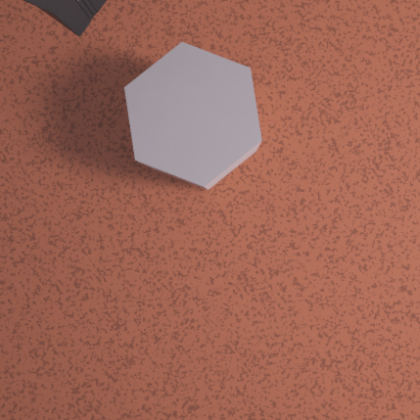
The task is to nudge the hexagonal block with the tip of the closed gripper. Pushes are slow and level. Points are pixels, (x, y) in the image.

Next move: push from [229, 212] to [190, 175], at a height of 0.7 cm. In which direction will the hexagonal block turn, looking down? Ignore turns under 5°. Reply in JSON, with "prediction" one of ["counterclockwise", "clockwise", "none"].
{"prediction": "clockwise"}
